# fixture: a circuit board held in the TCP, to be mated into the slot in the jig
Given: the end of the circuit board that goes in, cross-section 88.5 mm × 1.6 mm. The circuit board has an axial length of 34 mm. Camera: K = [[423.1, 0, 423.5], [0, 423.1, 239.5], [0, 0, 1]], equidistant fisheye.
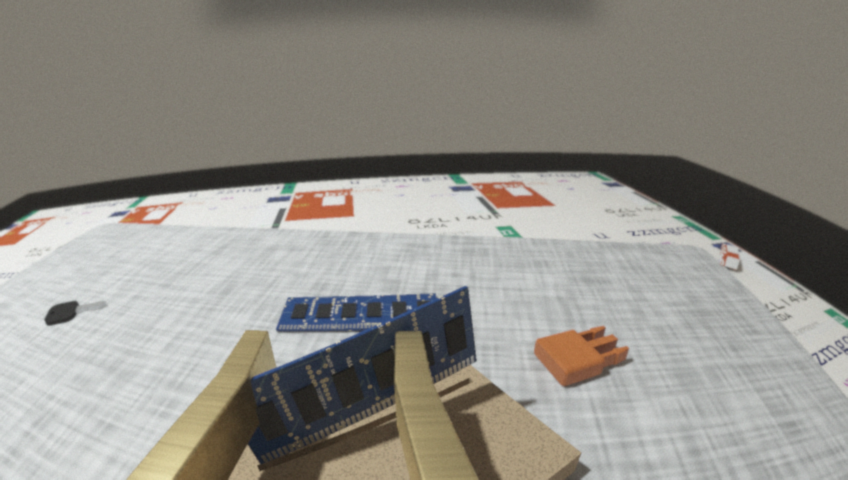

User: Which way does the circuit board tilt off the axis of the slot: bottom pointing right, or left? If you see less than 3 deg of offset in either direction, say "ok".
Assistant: right
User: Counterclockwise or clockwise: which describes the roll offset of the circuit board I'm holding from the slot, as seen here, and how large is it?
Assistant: Clockwise, 3°.
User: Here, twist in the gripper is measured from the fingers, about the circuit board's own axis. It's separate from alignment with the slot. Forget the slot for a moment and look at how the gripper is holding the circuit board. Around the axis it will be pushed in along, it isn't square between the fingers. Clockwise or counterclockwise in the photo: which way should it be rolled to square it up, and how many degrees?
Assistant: clockwise, 28 degrees
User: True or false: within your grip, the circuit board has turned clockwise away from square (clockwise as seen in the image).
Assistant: False
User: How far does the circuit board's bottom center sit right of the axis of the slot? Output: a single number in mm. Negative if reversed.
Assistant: 0.4
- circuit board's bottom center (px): [374, 413]
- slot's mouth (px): [374, 423]
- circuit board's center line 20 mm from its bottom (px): [360, 371]
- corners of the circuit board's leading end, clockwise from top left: [265, 459], [470, 362], [472, 364], [266, 462]
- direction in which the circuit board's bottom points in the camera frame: [0.15, 0.91, 0.39]
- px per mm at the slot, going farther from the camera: 2.0
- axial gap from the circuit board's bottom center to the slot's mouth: 6.5 mm
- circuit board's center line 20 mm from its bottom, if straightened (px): [369, 371]
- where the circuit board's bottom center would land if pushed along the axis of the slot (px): [375, 425]
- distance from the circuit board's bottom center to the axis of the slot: 0.8 mm
